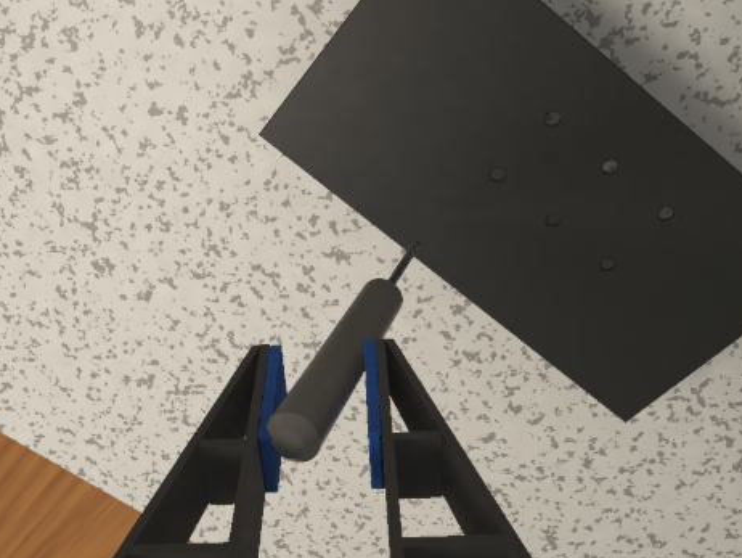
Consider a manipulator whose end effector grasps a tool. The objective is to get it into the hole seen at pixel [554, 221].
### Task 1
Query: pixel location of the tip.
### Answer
(418, 241)
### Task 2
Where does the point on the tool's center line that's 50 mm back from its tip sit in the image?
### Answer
(364, 325)
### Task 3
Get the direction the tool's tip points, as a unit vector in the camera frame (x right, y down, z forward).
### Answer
[0.35, -0.37, 0.86]
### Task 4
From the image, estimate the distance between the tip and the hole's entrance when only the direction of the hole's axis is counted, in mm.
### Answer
17.0 mm
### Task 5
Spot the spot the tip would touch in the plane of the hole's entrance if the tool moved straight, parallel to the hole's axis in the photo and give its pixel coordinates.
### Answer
(421, 216)
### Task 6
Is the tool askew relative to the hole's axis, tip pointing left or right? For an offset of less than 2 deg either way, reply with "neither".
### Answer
right
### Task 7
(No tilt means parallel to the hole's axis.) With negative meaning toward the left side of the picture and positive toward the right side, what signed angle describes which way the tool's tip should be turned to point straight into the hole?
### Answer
-9°
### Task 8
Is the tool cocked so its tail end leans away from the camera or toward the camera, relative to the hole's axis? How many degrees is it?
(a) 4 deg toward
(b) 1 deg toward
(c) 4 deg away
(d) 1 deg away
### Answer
a
